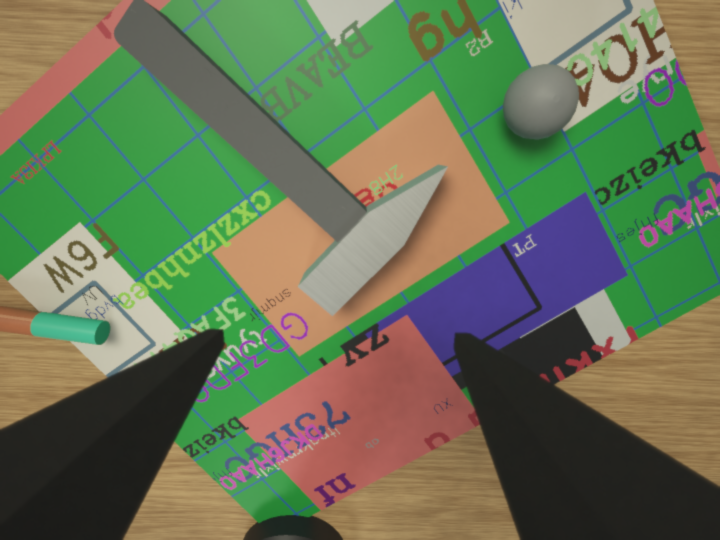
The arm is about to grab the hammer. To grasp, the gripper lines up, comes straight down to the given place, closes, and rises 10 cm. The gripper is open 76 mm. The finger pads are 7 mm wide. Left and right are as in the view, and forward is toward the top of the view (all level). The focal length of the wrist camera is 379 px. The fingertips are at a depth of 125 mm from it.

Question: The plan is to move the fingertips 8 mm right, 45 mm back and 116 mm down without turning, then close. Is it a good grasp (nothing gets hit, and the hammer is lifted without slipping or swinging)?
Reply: No

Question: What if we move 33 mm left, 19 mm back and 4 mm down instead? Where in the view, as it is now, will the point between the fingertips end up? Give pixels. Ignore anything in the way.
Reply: (248, 379)

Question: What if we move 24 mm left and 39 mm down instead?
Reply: (287, 294)

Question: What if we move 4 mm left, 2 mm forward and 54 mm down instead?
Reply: (336, 278)

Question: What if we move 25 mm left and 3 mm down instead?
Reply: (264, 333)
